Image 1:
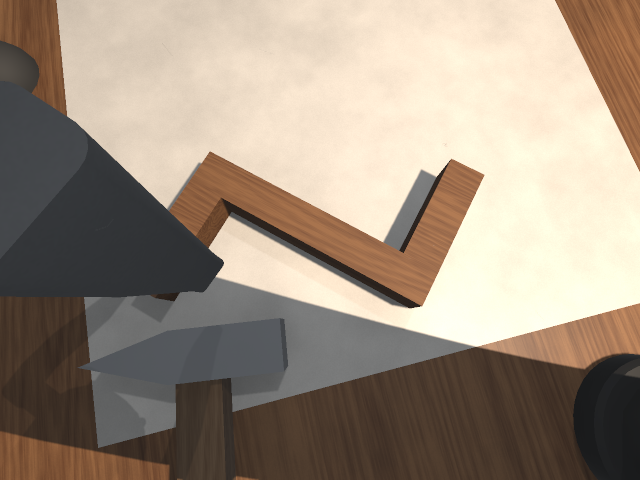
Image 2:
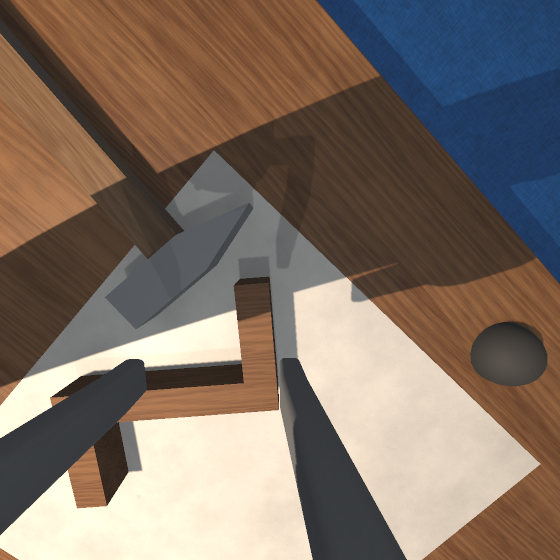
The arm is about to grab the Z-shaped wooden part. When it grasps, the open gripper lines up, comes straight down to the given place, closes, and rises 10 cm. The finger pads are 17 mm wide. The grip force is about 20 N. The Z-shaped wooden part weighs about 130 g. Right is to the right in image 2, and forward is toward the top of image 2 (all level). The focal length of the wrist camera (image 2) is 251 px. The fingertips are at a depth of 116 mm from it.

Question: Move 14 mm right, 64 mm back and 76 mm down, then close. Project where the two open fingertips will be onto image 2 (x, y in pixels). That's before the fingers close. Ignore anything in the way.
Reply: [218, 398] and [295, 397]

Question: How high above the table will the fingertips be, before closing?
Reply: 12 mm

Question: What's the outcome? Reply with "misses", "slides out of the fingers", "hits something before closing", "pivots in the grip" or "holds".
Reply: hits something before closing

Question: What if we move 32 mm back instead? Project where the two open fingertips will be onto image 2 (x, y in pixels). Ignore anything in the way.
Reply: [151, 437] and [279, 436]

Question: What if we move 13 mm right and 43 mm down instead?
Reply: [201, 339] and [299, 338]

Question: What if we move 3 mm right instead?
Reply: [152, 376] and [286, 375]

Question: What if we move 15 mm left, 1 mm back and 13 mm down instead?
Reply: [129, 365] and [250, 364]
